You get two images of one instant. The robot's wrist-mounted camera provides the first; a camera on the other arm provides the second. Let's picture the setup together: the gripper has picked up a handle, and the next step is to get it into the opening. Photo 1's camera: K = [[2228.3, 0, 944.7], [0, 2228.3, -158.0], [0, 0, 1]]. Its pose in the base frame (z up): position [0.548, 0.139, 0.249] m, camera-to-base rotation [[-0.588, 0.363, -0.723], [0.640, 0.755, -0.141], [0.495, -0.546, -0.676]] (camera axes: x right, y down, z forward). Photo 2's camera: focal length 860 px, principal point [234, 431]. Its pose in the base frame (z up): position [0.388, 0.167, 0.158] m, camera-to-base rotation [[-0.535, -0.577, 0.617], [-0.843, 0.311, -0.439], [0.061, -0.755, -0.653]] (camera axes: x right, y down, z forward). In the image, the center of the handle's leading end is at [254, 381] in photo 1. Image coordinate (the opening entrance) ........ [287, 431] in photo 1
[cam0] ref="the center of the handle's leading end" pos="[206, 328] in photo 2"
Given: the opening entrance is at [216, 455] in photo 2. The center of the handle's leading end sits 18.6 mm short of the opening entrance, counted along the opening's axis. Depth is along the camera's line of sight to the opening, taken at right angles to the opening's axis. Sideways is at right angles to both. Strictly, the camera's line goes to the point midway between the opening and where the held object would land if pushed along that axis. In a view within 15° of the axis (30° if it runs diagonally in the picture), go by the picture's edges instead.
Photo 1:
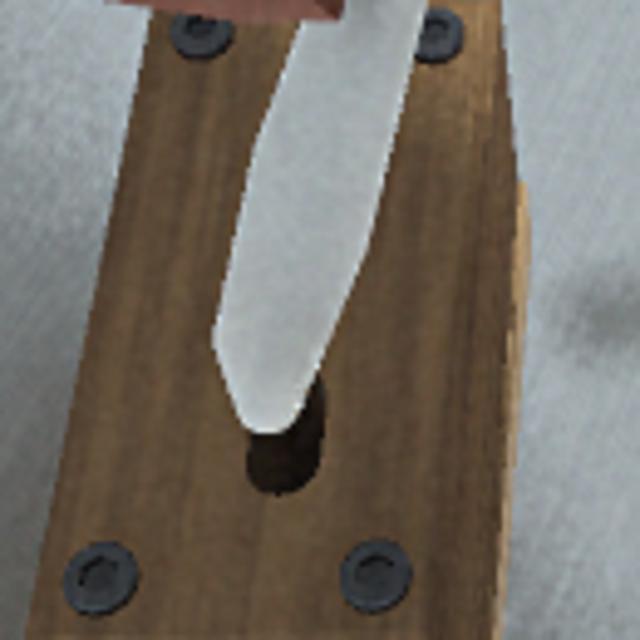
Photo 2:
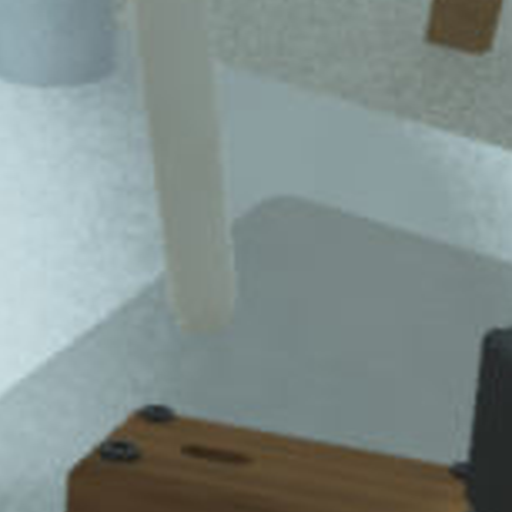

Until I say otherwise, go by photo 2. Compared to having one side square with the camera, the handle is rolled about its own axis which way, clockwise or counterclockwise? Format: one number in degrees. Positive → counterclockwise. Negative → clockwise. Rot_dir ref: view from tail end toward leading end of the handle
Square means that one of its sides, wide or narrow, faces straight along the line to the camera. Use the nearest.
12

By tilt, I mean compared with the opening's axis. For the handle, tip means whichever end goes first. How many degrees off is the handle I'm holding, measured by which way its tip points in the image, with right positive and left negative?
13°

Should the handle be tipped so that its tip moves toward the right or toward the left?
Its tip should move toward the left.

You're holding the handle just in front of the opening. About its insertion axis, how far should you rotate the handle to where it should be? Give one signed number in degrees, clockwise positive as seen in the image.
+26°

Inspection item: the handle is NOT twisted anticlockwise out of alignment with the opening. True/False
False

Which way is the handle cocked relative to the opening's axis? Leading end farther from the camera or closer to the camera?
farther

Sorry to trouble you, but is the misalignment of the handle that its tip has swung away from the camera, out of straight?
Yes
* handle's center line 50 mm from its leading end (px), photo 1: [313, 187]
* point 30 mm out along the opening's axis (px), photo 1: [232, 263]
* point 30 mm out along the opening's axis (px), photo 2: [245, 251]
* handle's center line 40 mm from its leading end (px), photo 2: [170, 16]
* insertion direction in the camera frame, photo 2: [-0.14, 0.94, 0.30]
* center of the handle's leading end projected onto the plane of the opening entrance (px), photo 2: [190, 451]
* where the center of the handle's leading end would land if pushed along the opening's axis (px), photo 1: [286, 476]

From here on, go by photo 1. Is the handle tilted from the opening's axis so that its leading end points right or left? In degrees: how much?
left, 7°

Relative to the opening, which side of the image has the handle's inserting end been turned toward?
Left

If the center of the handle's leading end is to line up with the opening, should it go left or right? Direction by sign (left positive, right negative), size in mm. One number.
-1
